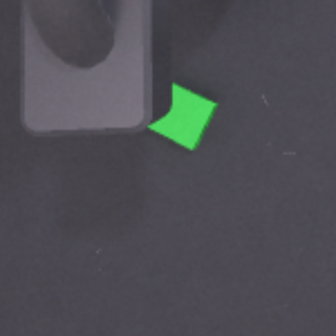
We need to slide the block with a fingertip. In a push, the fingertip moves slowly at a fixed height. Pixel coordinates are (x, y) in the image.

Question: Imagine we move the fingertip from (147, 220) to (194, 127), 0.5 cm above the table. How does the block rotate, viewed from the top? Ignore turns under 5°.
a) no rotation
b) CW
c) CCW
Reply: c
